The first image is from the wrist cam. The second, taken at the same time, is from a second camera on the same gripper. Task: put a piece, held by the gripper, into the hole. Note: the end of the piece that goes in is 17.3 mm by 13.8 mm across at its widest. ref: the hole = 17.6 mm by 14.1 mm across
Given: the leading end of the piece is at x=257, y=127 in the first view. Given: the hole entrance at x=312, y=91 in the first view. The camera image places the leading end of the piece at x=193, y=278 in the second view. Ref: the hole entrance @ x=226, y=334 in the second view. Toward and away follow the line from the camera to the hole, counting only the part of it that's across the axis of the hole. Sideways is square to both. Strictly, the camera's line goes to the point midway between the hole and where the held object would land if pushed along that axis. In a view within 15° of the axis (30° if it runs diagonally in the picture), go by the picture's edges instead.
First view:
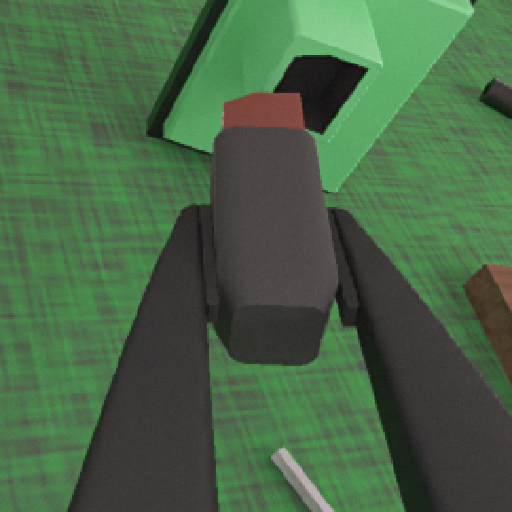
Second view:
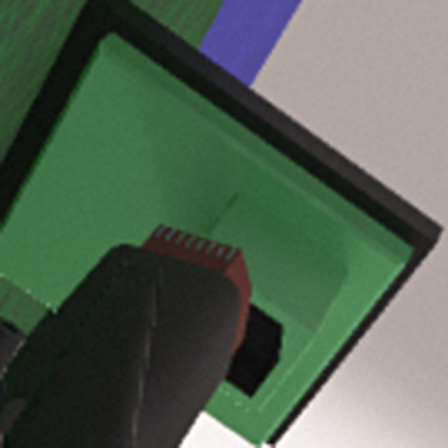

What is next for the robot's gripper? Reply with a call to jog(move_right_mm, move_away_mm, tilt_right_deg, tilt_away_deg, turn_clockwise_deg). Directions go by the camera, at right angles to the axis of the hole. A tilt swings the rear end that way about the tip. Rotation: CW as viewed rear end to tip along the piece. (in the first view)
jog(11.2, -2.7, 0, 0, 21)

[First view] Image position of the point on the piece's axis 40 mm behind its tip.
x=272, y=292

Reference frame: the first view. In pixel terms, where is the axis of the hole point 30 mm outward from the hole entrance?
x=332, y=203

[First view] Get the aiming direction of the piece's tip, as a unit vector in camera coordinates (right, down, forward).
[0.06, -0.67, 0.74]

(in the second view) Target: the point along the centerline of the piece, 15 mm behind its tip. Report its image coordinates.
x=157, y=327

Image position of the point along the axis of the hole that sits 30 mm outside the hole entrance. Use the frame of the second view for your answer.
x=157, y=438

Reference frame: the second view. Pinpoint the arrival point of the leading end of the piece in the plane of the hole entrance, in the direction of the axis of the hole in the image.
x=205, y=263

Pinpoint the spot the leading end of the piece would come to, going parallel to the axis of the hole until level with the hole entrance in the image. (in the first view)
x=255, y=110

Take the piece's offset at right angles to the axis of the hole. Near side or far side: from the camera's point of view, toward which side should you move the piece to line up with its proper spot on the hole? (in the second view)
Far side

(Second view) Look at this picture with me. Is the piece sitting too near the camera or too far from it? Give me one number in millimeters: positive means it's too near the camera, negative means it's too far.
+7.9 mm
